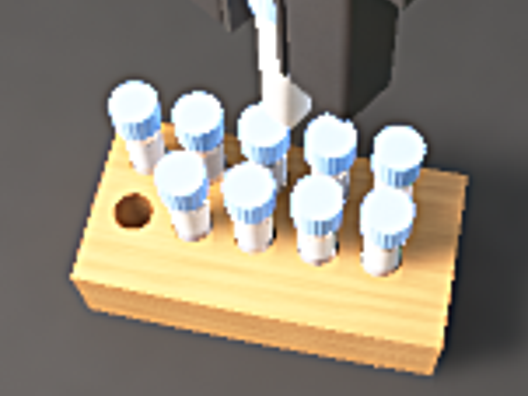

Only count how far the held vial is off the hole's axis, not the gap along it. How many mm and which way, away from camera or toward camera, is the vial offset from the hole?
15.8 mm toward the camera.
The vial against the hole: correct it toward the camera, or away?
away
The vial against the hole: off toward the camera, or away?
toward the camera
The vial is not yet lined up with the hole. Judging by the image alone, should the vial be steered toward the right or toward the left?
Toward the left
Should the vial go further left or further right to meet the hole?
left
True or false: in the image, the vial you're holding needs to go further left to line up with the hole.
True
